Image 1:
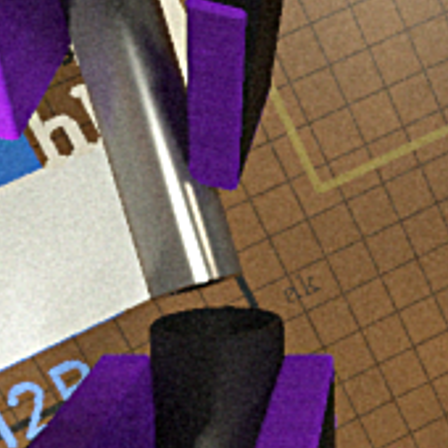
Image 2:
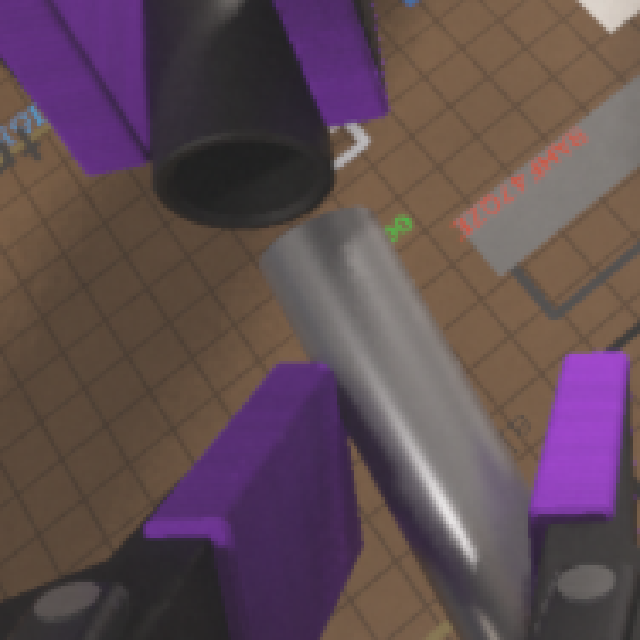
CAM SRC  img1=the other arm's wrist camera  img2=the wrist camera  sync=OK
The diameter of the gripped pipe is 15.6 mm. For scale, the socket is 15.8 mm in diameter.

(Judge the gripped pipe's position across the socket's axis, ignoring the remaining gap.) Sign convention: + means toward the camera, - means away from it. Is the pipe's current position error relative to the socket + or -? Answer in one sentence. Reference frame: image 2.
The error is -.
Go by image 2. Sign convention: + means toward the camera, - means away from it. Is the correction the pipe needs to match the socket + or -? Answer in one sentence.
The correction is +.
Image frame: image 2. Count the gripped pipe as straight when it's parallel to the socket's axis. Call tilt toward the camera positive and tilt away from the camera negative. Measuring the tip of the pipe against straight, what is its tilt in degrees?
+8.6°
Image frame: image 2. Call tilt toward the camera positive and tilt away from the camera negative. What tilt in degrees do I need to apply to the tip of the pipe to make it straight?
-8.6°
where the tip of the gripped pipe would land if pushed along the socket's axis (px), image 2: [315, 220]
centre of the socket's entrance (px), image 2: [247, 185]
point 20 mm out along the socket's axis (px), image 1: [211, 191]
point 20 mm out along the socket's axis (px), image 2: [261, 333]
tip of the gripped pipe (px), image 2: [318, 241]
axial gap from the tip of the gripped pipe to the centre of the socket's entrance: 3 mm
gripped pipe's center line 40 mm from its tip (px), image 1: [127, 55]
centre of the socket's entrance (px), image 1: [217, 321]
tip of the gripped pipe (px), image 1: [197, 286]
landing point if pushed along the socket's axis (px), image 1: [198, 305]
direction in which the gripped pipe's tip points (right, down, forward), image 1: [0.29, 0.96, -0.01]
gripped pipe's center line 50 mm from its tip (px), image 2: [511, 591]
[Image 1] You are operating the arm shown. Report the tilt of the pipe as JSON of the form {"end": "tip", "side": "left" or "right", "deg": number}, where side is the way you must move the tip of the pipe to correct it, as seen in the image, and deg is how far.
{"end": "tip", "side": "left", "deg": 13.8}
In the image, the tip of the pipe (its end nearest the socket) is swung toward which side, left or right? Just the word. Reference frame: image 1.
right
